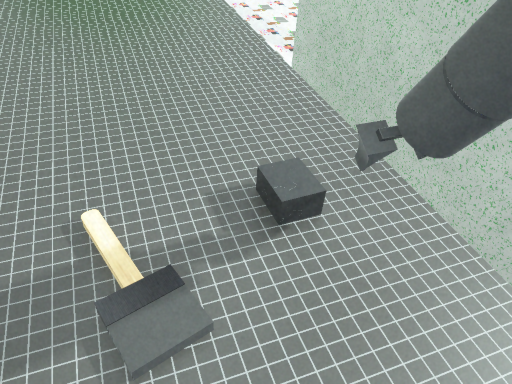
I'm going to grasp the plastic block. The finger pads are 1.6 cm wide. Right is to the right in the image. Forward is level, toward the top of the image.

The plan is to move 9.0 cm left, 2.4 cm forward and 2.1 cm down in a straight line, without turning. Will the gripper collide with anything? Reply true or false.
false
